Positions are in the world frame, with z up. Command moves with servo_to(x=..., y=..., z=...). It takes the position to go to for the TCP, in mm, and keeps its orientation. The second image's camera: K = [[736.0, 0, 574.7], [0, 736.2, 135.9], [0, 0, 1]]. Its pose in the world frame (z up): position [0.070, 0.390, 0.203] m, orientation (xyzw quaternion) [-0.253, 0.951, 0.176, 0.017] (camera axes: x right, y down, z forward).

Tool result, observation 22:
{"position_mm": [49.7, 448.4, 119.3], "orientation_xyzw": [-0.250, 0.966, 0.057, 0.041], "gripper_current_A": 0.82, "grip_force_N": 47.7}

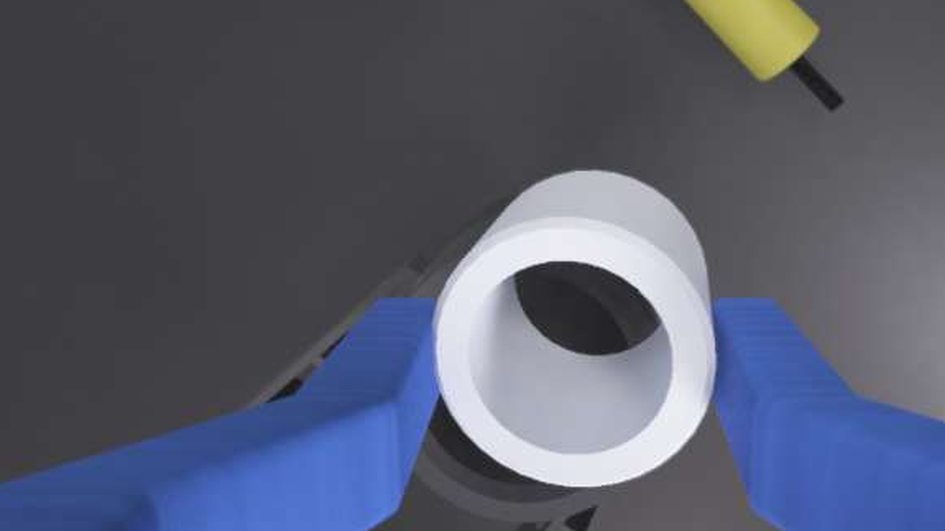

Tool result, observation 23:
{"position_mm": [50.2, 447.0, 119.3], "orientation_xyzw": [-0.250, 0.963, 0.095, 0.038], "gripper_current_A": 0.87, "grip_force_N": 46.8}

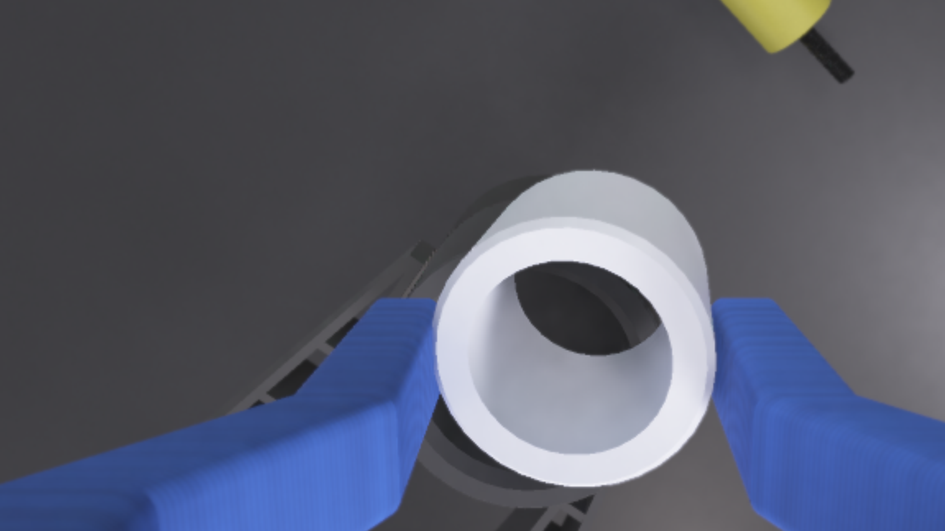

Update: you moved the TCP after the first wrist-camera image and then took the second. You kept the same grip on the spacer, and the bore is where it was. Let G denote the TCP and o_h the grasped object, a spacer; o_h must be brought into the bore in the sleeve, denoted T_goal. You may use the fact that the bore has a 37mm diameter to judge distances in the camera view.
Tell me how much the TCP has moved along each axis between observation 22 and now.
[0.5, -1.4, 0.0]

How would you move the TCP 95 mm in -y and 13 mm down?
servo_to(x=50.2, y=352.0, z=106.3)

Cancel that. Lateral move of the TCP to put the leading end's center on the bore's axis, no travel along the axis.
servo_to(x=51.0, y=468.4, z=123.4)
